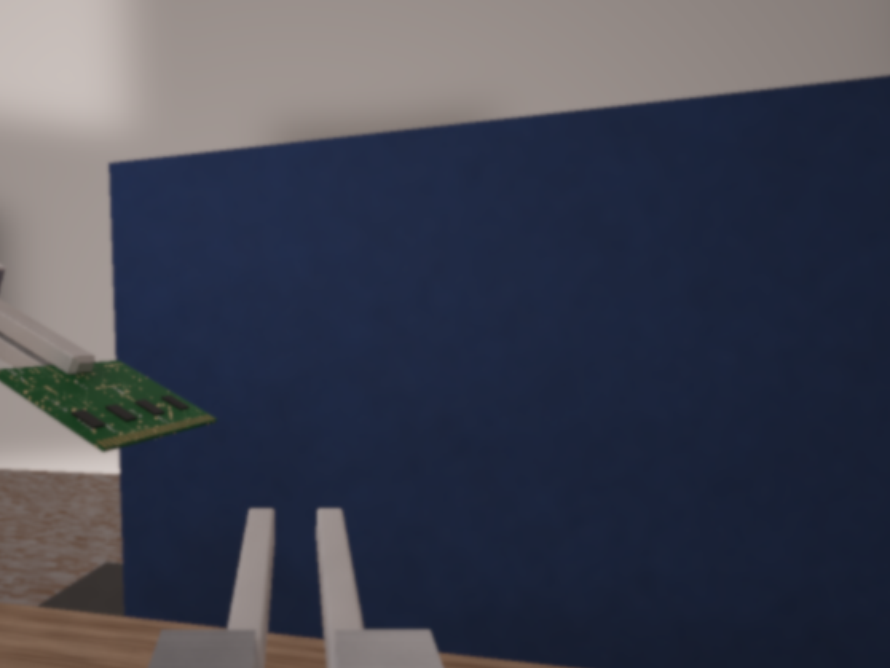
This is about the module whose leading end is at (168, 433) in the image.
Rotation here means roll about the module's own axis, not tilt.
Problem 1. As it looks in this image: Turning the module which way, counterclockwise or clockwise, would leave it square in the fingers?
Clockwise
